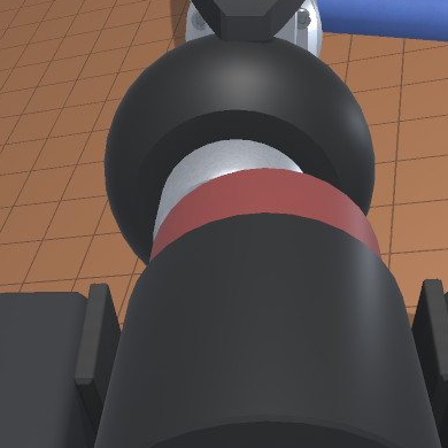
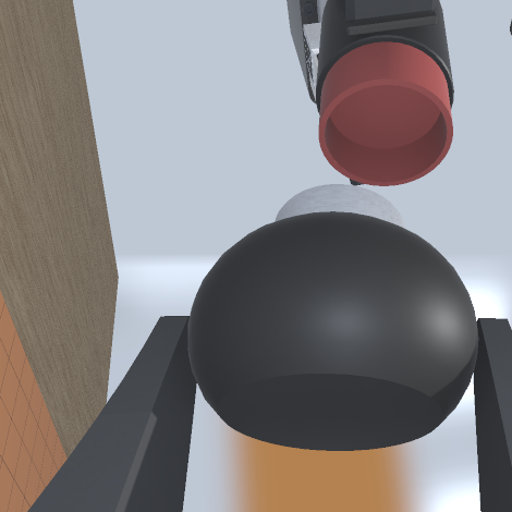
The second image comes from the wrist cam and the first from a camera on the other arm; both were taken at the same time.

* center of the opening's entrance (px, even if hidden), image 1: (265, 275)
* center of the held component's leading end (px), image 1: (235, 249)
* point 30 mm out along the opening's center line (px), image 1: (264, 182)
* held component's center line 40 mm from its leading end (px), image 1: (241, 157)
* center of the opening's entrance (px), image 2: (385, 138)
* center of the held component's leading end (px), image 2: (340, 228)
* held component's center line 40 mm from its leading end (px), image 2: (333, 385)
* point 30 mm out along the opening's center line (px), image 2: (388, 229)
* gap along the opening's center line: 25.2 mm
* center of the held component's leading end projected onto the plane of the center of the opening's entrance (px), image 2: (343, 154)
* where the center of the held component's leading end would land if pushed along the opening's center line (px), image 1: (231, 333)

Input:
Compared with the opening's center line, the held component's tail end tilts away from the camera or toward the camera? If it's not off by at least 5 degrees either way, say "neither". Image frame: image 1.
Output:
neither

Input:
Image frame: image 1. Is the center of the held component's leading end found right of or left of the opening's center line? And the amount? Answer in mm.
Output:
left, 5.0 mm

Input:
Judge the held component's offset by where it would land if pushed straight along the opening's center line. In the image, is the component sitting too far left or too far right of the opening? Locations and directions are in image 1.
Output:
Left

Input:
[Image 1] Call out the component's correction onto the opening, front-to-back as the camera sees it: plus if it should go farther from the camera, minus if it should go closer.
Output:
-11.2 mm

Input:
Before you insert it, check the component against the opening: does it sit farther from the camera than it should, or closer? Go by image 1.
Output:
Farther

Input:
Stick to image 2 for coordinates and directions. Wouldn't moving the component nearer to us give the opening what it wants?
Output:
Yes

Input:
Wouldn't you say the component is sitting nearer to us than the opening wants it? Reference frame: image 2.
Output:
No

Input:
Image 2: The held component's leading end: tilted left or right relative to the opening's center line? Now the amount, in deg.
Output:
0 degrees
